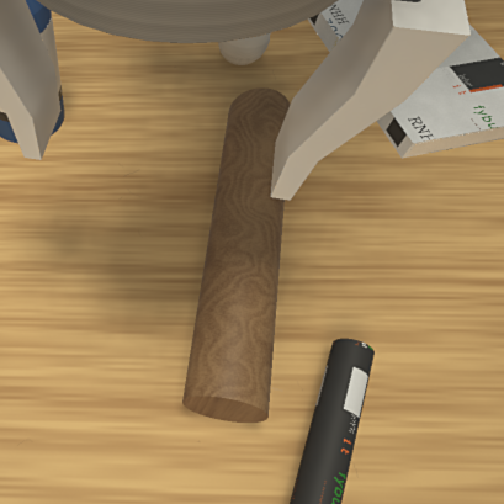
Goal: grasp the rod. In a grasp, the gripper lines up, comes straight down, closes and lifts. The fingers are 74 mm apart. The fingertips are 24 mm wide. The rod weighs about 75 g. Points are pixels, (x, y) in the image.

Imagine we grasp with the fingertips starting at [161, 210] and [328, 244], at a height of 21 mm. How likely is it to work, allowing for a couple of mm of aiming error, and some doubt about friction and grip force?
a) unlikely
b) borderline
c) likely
b
